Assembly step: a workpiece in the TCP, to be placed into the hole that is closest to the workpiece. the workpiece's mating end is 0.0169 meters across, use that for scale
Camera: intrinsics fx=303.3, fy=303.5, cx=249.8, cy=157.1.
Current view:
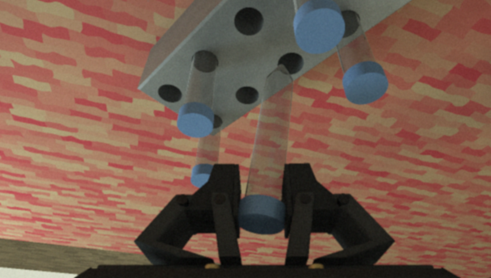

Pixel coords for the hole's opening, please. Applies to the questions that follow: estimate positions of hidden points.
(290,64)
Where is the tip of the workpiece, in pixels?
(281,67)
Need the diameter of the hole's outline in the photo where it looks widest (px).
27 px
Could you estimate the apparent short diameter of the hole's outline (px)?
22 px
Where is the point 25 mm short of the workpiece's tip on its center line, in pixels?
(277,93)
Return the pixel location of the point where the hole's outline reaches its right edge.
(303,62)
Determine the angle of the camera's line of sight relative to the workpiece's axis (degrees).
37°
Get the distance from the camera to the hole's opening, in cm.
21.9 cm
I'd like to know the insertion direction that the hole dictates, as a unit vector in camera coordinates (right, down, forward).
[0.01, -0.80, 0.60]
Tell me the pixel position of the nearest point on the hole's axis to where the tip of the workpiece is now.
(292,79)
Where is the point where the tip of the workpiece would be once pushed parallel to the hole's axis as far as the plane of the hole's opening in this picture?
(280,51)
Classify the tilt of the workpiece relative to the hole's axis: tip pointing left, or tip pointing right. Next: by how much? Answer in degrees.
right, 8°
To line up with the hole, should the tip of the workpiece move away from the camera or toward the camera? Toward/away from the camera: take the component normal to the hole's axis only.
away
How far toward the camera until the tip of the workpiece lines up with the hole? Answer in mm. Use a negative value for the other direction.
-10.7
